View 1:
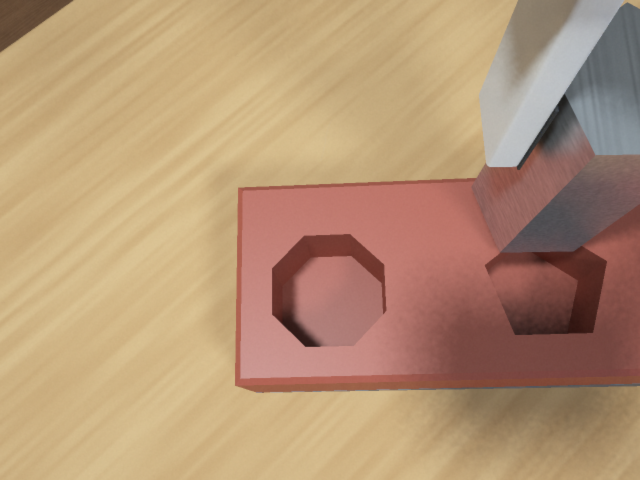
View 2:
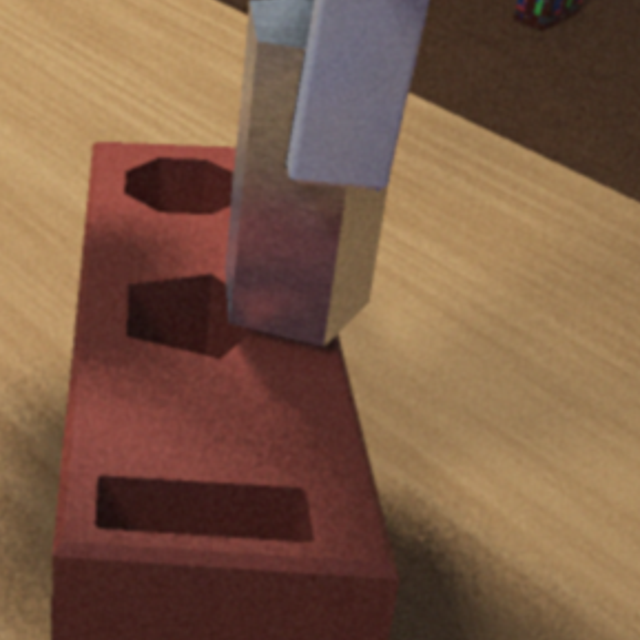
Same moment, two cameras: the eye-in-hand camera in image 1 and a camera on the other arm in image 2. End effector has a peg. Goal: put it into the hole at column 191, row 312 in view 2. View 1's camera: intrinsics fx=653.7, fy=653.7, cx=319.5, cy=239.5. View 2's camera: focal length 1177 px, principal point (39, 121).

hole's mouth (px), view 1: (547, 282)
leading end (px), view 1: (531, 203)
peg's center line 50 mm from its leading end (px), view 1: (599, 128)
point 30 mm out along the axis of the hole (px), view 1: (581, 256)
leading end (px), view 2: (290, 298)
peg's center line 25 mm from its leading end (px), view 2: (301, 207)
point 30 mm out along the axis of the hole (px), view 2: (199, 199)
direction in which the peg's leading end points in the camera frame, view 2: [0.00, 0.88, 0.47]
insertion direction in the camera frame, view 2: [0.00, 0.91, 0.42]
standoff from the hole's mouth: 3.3 mm
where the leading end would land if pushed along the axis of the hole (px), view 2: (289, 310)
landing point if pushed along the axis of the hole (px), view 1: (528, 207)

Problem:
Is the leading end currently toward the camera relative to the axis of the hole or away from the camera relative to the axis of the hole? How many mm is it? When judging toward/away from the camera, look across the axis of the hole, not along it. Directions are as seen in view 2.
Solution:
away, 5.8 mm

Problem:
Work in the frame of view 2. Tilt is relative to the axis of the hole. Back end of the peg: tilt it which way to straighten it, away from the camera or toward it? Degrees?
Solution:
Away from the camera, 2.9°

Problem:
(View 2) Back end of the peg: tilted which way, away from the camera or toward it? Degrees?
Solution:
Toward the camera, 2.9°

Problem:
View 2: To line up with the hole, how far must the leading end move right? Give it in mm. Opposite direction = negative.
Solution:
-22.3

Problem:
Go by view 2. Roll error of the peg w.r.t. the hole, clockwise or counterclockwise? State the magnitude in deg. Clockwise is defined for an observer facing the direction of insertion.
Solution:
clockwise, 0.2°

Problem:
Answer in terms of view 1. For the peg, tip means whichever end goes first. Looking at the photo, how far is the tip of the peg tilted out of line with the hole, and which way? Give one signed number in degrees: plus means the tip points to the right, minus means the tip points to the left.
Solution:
-2.9°

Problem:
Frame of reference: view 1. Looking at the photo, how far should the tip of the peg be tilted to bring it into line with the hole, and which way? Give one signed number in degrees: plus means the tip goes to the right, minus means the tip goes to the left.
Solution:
2.9°
